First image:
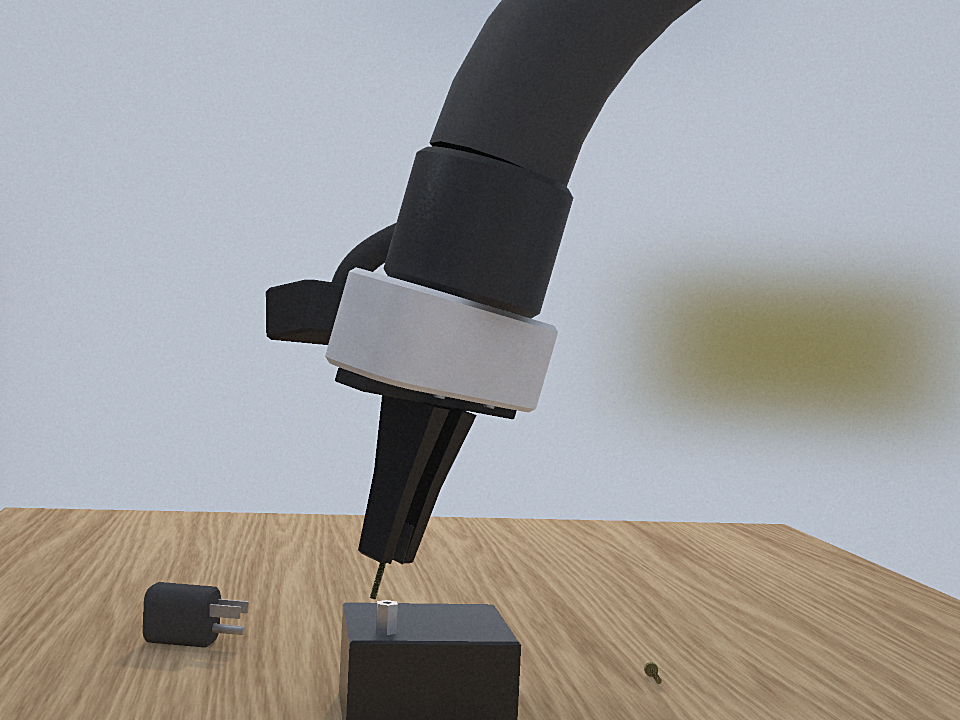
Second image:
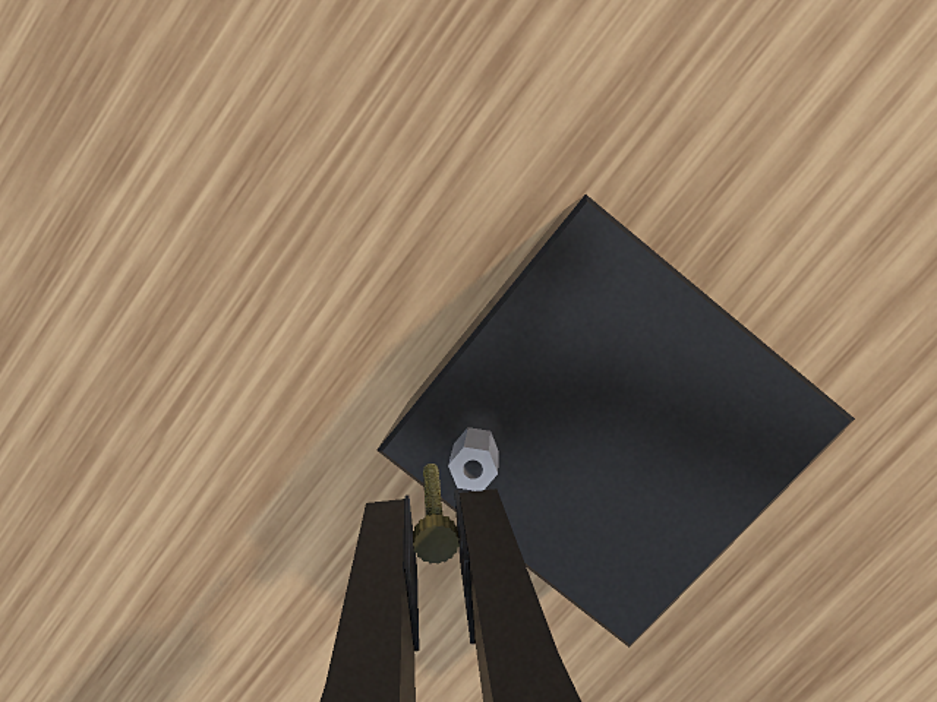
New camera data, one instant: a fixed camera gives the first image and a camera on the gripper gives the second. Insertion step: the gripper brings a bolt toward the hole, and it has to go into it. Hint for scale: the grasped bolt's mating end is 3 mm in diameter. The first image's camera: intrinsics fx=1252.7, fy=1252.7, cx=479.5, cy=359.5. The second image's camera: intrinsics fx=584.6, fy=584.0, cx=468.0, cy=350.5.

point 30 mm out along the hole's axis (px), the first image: (390, 534)
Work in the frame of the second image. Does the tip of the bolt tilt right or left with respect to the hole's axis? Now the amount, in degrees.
left, 11°
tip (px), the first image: (372, 598)
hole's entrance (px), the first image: (387, 602)
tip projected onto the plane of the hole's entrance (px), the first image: (372, 604)
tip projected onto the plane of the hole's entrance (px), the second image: (432, 464)
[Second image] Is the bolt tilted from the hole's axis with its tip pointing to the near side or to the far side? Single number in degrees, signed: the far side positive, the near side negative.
-8
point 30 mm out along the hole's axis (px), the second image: (462, 545)
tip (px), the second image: (430, 469)
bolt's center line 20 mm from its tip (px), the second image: (435, 535)
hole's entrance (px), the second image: (473, 469)
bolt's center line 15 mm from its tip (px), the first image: (382, 564)
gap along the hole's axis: 2.8 mm
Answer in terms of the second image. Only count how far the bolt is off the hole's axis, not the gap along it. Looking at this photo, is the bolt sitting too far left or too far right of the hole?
It's sitting too far left.
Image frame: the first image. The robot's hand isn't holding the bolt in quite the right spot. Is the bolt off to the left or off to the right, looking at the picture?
It's off to the left.
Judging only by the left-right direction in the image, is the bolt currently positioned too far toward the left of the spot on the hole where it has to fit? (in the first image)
Yes
